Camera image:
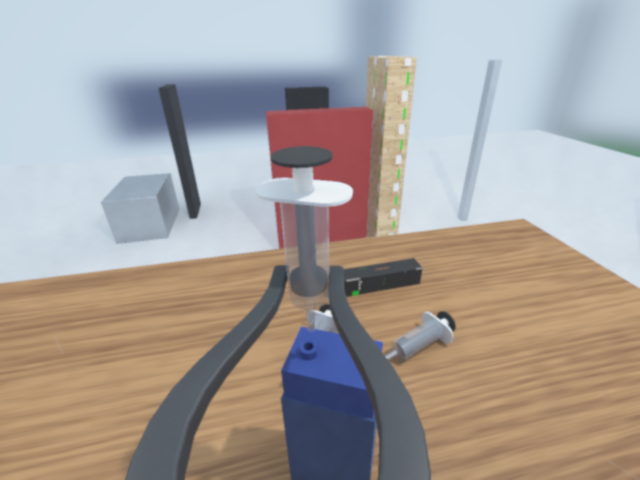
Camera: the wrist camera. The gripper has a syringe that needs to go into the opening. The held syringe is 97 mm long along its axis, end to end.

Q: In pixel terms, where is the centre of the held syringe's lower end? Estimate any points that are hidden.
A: (311, 329)

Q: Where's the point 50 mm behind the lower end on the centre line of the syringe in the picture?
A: (307, 252)

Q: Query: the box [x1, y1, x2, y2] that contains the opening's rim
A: [303, 342, 313, 350]

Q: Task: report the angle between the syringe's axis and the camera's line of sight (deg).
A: 44.1°

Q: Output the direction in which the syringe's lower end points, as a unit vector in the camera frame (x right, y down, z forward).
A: [0.02, 0.87, 0.50]

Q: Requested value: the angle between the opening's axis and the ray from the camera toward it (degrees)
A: 42.2°

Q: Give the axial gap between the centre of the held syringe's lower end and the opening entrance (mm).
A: 17 mm

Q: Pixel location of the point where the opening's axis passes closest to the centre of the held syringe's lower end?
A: (307, 324)

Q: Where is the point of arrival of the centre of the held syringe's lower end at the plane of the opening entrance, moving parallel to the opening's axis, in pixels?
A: (312, 350)

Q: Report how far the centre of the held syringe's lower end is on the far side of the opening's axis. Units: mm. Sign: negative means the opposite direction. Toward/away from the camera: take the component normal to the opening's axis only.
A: -3

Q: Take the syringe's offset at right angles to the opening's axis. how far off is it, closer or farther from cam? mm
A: closer, 3 mm

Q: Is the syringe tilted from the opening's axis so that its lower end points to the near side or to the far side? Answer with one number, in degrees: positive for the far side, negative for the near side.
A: 0.8

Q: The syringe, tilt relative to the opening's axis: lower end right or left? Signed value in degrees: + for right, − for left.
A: 0.3

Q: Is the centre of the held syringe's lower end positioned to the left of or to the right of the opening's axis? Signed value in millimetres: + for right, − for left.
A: 2

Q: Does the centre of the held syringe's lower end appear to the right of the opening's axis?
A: yes
